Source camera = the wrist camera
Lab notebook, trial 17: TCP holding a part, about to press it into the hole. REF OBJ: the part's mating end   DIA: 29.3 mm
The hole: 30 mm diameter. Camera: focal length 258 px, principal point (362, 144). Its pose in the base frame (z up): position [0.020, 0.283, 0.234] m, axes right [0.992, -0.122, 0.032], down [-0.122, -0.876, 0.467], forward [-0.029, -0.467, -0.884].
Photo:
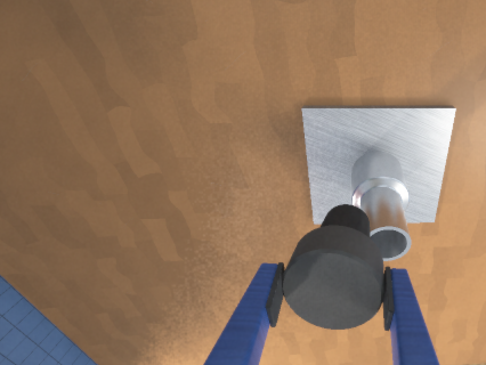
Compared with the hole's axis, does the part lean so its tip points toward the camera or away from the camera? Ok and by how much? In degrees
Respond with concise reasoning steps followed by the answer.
If it were straight, the part would be seen about 45° from end-on
It's seen about 36° from end-on
Its rear end leans 45 - 36 = 9° toward the camera, so its tip points away from the camera
=> Away, 9°

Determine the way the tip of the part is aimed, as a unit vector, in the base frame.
[0.09, -0.18, -0.98]

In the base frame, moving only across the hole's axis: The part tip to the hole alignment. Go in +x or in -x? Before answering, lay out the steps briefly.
Move right ≈ 24.3 mm, along [1.00, -0.06, 0.00]
Move away from the camera ≈ 48.1 mm, along [-0.06, -1.00, 0.00]
x: 24.3 × 1.0 + 48.1 × -0.06 = 21.4 mm
=> +x

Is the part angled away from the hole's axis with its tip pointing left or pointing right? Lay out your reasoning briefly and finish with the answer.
Tip at (347, 224)
30 mm back along its center line: (338, 264)
If it were straight, that would be at (345, 272)
The difference has a component of 6.5 px left
At about 2.2 px/mm, that's 6.5 / 2.2 = 3.0 mm
Its rear end leans asin(3.0 / 30) = 6° that way, so its tip points right
=> Right

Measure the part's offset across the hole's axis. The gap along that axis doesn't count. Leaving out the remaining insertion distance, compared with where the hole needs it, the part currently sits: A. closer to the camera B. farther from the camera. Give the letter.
A

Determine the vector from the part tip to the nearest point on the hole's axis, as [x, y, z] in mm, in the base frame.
[21.4, -49.4, 0.0]
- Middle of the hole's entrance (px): (386, 244)
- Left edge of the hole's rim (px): (366, 245)
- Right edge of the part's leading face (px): (369, 223)
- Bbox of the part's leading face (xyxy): [324, 204, 369, 243]
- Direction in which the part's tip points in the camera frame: [0.08, -0.31, 0.95]
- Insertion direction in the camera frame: [-0.03, -0.47, 0.88]
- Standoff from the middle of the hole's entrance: 25.5 mm
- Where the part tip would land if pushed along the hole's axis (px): (348, 195)
